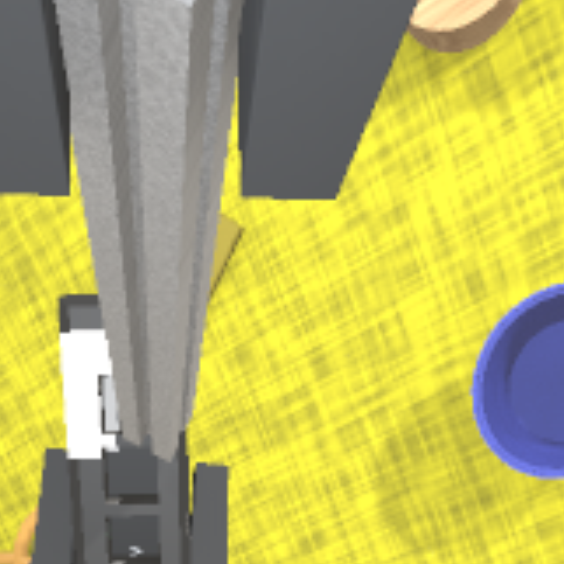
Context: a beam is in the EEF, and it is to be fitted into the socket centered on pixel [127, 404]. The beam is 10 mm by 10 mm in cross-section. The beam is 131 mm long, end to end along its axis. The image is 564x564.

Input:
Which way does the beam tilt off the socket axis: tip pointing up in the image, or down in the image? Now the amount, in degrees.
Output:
Down, 15 degrees
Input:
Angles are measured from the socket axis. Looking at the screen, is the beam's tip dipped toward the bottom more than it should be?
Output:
Yes
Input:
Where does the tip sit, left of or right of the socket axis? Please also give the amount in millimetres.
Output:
Right, 5.8 mm
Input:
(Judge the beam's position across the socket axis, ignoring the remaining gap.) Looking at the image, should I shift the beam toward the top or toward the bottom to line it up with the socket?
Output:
Shift it toward the top of the image.
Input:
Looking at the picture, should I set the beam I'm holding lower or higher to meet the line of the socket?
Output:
higher
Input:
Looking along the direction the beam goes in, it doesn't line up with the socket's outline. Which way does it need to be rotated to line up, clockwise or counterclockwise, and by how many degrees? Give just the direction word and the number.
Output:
counterclockwise 28
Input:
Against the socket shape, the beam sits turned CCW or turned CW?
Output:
CW
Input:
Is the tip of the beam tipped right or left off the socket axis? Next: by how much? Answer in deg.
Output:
0 degrees
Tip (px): [158, 426]
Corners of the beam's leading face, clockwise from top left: [145, 388], [193, 413], [170, 462], [122, 438]
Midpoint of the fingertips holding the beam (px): [154, 71]
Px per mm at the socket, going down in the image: 5.6
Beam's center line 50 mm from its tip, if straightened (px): [160, 438]
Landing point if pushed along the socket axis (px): [157, 424]
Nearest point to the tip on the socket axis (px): [126, 405]
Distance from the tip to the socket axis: 6.9 mm
